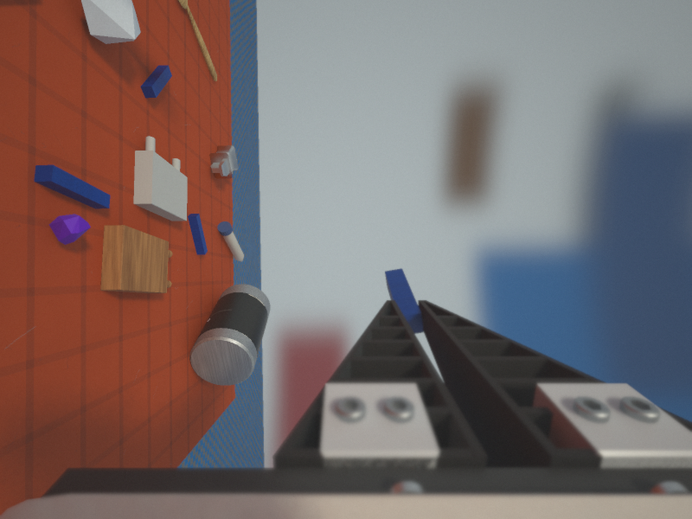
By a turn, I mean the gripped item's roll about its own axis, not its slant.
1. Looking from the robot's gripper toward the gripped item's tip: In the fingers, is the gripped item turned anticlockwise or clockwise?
anticlockwise
